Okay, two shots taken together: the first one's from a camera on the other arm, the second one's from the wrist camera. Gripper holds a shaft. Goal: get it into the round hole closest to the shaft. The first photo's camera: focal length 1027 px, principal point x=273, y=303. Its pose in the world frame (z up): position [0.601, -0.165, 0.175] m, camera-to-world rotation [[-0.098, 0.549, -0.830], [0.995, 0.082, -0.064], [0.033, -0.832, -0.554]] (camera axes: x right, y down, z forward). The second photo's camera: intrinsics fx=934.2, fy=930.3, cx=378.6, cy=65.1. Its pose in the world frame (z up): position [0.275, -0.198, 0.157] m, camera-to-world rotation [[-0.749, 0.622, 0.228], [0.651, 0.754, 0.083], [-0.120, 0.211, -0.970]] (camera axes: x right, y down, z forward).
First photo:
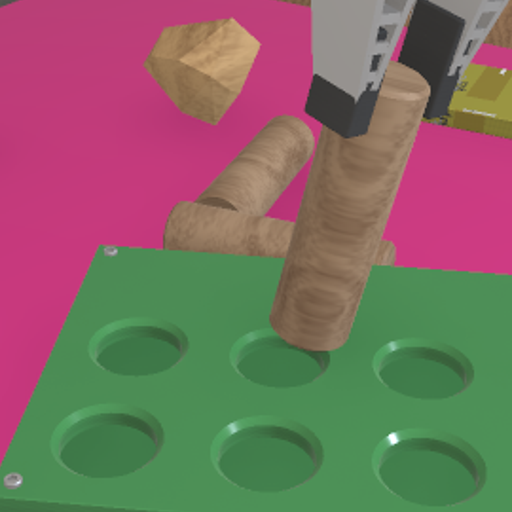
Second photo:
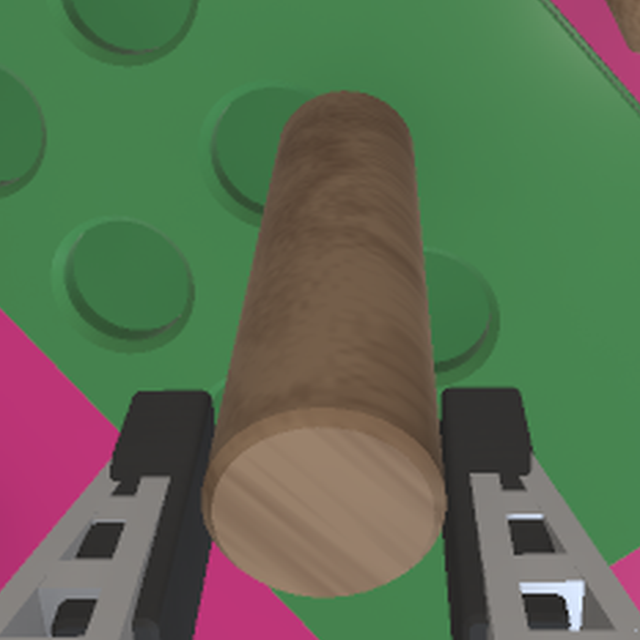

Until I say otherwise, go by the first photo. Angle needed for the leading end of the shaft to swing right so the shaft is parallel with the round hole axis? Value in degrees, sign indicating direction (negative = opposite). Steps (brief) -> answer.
Leading end at x=308, y=328
50 mm back along its center line: x=349, y=194
If it were straight, that would be at x=316, y=189
The difference has a component of 32.5 px right
At about 3.41 px/mm, that's 32.5 / 3.41 = 9.5 mm
Its back end leans asin(9.5 / 50) = 11° that way, so its leading end points left
Final answer: 11
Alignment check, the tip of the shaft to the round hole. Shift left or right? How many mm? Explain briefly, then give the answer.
Leading end at x=308, y=328, round hole at x=279, y=356
Gap along the axis ≈ 2.4 mm
Pushed straight in, it lands at x=307, y=334
Its miss has a component of 26.5 px right
Scale that way ≈ 3.16 px/mm
Offset = 26.5 / 3.16 = 8.4 mm
Final answer: left, 8.4 mm
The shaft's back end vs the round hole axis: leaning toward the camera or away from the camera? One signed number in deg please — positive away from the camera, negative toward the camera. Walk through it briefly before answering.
If it were straight, the shaft would be seen about 55° from end-on
It's seen about 55° from end-on
Its back end leans 55 - 55 = 0°
Final answer: 0
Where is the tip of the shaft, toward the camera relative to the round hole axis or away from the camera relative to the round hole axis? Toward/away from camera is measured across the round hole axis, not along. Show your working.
The first photo: leading end at x=308, y=328, round hole at x=279, y=356
The second photo: leading end at x=346, y=150, round hole at x=274, y=156
Let g be the gap along the axis, d the offset away from the first photo's camera, and s the offset to the right in the first photo
s ≈ 8.4 mm
In the first photo it looks 9.3 mm out along the axis: 0.8 g + 0.6 d - 0.01 s = 9.3
In the second photo it looks -9.2 mm out along the axis: 0.38 g - 0.91 d + 0.16 s = -9.2
Solving: g = 2.3 mm, d = 12.6 mm
Final answer: away
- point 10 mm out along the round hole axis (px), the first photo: x=281, y=330
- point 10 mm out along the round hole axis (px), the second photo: x=262, y=172
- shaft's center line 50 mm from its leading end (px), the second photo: x=336, y=301
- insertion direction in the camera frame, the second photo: [0.12, -0.21, 0.97]
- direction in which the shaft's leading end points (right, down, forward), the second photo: [-0.01, -0.35, 0.94]
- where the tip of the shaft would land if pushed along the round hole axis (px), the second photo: x=348, y=146
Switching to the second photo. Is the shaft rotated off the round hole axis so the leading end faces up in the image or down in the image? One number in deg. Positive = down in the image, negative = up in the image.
-8
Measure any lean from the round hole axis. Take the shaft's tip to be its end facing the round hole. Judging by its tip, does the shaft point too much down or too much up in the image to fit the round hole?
up
